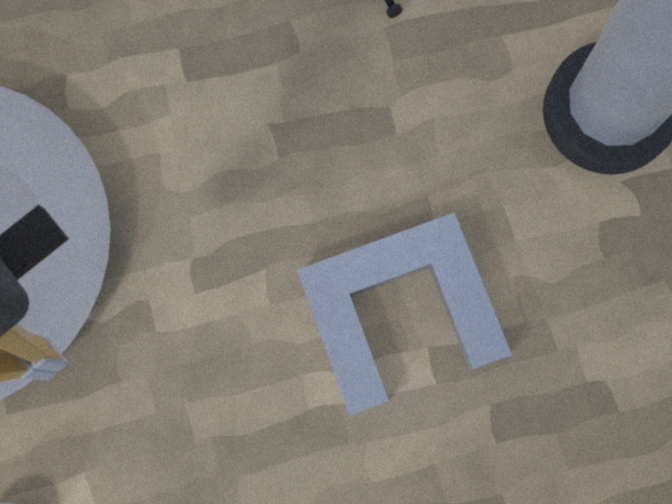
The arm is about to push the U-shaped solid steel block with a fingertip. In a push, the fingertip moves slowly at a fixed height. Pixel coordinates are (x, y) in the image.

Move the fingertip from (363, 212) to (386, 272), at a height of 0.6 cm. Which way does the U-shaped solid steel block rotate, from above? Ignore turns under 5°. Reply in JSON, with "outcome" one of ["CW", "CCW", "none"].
{"outcome": "none"}
